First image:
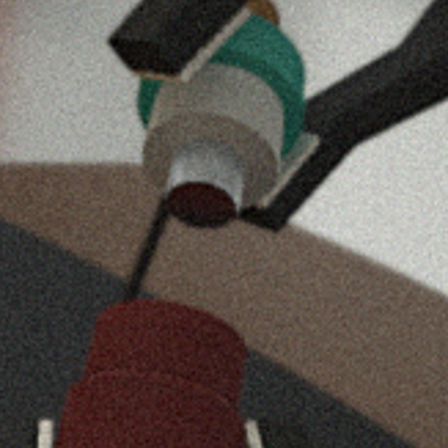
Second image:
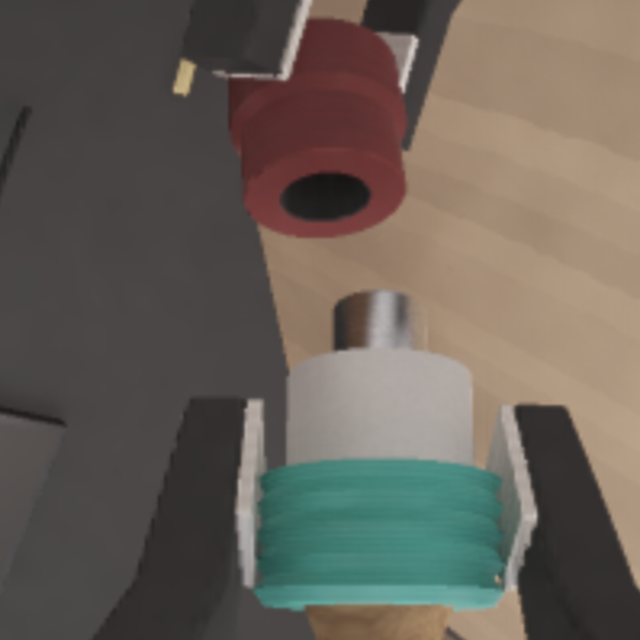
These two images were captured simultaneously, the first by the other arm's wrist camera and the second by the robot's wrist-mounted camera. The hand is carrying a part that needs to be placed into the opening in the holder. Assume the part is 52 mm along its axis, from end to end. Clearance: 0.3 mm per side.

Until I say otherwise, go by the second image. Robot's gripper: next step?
Swing the part's tail end 5.5 degrees right and 2.4 degrees to the near side, pivoting on its leading end. Move the part 5.2 mm left and 3.7 mm to the far side. Then slide it straight in.

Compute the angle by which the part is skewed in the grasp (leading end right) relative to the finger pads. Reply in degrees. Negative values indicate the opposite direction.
0.0
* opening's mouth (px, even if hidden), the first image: (171, 336)
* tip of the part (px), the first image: (200, 206)
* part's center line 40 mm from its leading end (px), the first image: (231, 52)
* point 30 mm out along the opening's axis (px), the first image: (203, 174)
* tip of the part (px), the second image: (379, 308)
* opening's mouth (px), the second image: (325, 198)
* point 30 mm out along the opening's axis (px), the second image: (345, 410)
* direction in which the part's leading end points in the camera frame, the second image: [0.02, -0.98, 0.20]
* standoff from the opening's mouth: 18.9 mm
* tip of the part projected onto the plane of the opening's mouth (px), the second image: (363, 179)
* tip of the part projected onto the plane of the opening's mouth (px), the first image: (179, 317)
